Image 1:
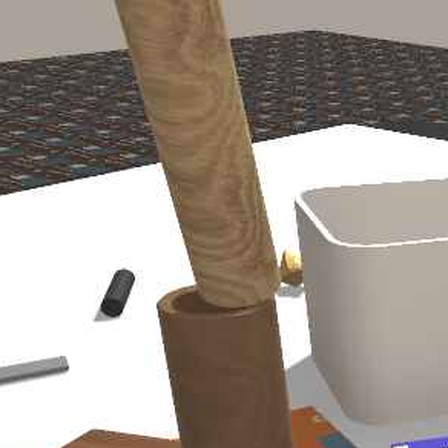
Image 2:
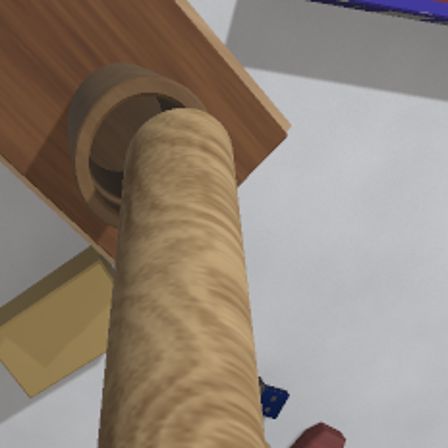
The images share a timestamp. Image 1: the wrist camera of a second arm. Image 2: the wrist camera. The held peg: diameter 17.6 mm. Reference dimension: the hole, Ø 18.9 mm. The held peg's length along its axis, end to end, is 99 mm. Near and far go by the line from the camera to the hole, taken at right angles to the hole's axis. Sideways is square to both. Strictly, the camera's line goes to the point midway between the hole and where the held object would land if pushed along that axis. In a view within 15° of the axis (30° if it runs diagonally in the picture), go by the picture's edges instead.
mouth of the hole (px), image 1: [216, 298]
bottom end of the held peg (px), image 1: [240, 282]
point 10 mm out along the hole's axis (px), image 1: [210, 255]
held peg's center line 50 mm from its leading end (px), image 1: [189, 81]
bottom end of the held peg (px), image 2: [177, 163]
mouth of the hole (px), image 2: [144, 160]
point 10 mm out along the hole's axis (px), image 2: [151, 170]
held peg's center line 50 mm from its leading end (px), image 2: [178, 373]
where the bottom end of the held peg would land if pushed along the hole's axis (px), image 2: [174, 160]
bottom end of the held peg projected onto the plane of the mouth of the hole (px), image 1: [241, 295]
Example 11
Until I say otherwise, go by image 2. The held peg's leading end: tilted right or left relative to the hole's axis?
right
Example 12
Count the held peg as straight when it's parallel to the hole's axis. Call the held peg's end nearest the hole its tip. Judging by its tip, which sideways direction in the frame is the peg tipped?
Right
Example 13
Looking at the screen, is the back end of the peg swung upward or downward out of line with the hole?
downward
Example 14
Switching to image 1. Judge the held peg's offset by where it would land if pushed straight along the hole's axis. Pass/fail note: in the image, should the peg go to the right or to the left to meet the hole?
To the left
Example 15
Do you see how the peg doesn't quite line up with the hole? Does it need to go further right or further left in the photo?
It needs to go further left.
